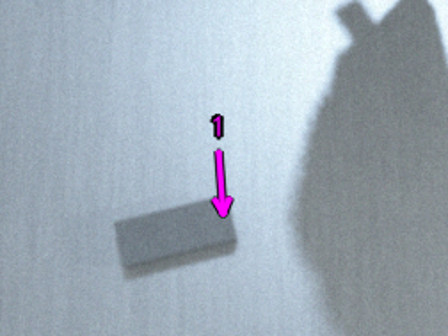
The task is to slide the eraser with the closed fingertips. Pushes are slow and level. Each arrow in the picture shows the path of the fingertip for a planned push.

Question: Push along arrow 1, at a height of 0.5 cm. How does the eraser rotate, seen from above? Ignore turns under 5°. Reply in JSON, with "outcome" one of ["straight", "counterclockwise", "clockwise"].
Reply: {"outcome": "clockwise"}
